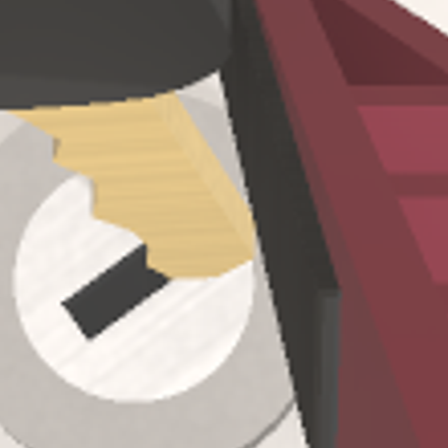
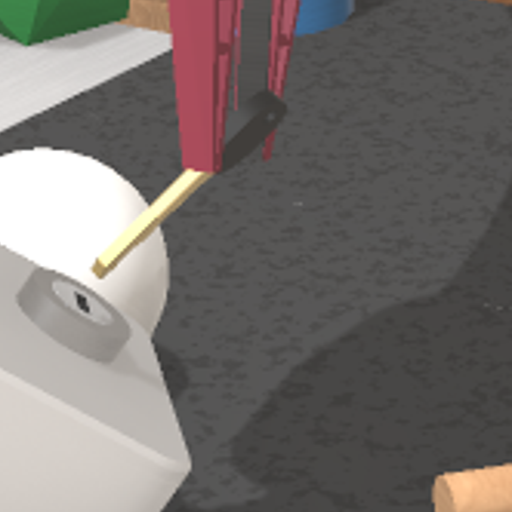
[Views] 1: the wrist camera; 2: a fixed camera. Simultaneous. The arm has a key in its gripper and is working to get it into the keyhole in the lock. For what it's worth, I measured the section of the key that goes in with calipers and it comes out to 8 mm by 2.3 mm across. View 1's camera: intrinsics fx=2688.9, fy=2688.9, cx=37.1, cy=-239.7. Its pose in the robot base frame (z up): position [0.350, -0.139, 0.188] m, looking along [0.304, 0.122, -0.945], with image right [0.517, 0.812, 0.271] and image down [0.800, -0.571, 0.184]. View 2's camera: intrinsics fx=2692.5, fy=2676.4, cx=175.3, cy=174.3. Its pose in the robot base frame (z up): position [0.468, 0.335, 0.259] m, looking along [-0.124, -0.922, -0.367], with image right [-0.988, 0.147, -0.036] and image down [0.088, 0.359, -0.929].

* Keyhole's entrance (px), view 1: [133, 279]
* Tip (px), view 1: [194, 258]
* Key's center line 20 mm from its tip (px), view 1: [108, 140]
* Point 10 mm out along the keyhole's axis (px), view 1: [124, 253]
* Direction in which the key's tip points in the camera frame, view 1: [0.26, 0.45, 0.85]
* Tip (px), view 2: [95, 274]
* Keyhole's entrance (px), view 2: [82, 303]
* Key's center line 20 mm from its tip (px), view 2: [171, 201]
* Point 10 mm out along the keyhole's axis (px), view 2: [111, 261]
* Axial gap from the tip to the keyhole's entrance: 7 mm
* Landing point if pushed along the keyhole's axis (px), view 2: [75, 304]
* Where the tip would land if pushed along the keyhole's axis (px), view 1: [198, 276]
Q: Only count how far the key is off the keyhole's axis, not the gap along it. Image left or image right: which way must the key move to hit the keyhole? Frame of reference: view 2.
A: Image right
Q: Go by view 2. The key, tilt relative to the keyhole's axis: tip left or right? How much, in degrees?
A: 11 degrees left
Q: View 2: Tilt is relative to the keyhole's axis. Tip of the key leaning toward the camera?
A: Yes
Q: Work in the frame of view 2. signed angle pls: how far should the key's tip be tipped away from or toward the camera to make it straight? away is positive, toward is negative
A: +8°
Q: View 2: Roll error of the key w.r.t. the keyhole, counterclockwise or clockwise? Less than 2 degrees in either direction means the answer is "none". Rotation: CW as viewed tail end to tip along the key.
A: Clockwise
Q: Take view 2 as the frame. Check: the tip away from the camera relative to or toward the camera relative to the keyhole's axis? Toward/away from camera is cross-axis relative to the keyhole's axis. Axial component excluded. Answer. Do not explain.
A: Toward
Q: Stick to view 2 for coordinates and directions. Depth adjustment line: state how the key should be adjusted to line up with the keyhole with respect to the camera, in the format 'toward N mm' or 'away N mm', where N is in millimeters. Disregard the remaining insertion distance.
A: away 4 mm
